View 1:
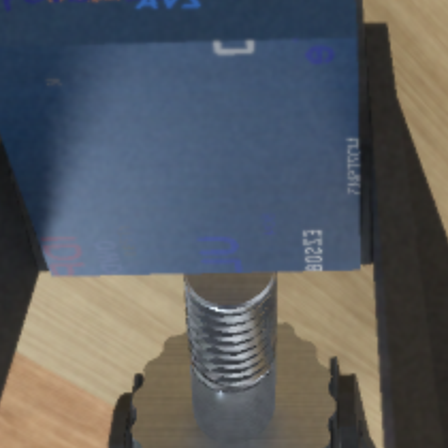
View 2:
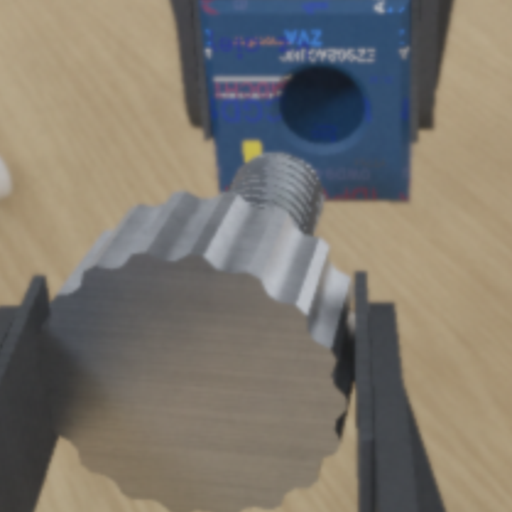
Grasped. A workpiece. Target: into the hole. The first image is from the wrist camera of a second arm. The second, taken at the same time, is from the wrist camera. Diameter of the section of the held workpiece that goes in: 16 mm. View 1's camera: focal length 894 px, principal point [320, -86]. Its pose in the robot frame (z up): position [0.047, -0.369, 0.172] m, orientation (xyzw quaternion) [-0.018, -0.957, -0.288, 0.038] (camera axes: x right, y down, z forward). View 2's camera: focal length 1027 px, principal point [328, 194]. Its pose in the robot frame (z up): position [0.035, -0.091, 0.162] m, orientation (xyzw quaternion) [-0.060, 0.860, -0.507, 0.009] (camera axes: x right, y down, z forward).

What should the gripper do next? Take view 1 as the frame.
Tilt the workpiece's back end 5° to the right and 4° further from the camera, pivoting on its tip. Shift the workpiece 4 mm to the right and 1 mm nearer to the camera. Then guide it straight in.
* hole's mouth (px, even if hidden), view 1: [238, 149]
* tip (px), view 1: [230, 266]
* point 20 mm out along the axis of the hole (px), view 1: [249, 232]
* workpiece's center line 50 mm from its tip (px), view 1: [235, 435]
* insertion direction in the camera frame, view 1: [-0.03, -0.81, -0.58]
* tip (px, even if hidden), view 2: [278, 194]
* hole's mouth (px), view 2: [321, 109]
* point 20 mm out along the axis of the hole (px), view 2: [309, 160]
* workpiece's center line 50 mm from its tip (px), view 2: [196, 371]
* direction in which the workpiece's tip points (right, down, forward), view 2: [0.16, -0.43, 0.89]
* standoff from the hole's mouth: 30 mm
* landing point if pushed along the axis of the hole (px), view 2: [299, 112]
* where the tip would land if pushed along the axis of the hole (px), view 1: [211, 146]
